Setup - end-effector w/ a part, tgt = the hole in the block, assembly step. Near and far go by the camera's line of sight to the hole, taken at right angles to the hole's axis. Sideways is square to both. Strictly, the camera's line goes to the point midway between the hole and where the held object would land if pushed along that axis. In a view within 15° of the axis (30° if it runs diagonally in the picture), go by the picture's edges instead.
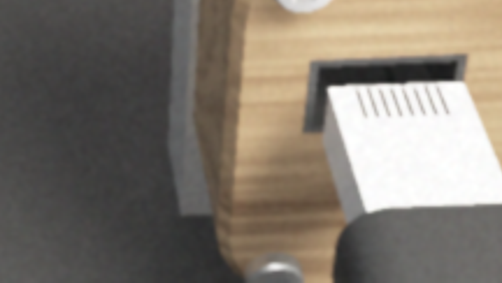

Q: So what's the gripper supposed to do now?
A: It's lined up and straight, so guide it straight in.
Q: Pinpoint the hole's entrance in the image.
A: [384, 93]
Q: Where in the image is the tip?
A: [391, 110]
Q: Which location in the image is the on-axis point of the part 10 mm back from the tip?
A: [423, 200]
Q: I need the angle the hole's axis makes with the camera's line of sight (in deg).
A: 47°
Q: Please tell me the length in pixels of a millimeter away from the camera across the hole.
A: 8.0
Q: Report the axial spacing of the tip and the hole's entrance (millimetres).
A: 2 mm
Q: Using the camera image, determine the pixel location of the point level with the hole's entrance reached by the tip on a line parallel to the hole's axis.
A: [384, 92]
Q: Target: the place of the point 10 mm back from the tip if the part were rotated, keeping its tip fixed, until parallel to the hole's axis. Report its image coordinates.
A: [423, 199]
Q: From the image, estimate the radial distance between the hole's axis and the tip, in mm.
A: 0 mm
